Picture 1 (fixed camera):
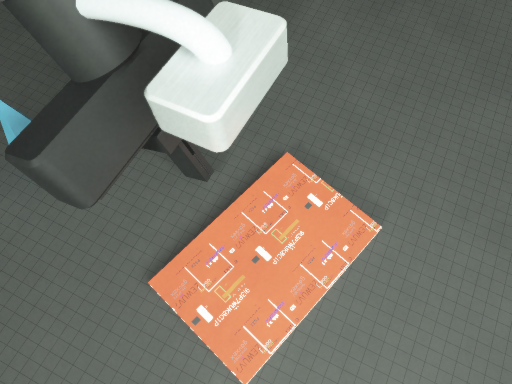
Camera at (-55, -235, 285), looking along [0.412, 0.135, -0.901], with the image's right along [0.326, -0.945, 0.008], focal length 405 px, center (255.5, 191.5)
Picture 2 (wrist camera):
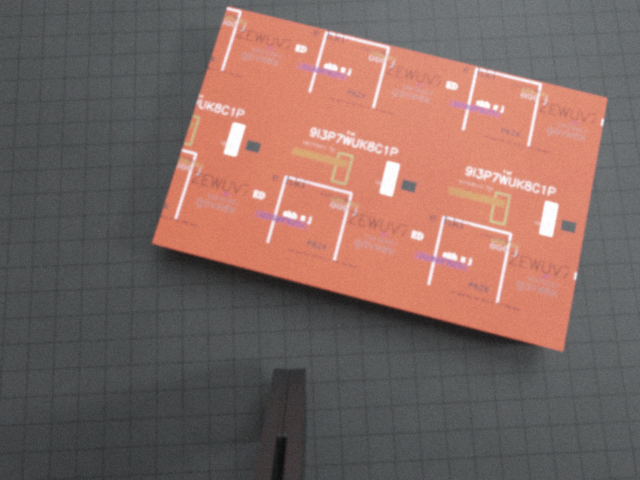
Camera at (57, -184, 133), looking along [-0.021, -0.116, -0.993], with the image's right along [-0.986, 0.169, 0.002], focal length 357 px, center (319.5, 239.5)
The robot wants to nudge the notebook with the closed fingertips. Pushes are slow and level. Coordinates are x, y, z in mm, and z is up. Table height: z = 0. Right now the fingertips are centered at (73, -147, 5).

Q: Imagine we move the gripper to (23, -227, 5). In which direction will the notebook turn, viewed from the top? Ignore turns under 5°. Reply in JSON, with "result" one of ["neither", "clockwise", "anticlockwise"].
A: {"result": "neither"}

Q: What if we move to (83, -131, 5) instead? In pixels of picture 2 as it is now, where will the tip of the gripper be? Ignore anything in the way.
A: (270, 451)

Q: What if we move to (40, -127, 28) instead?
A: (416, 476)
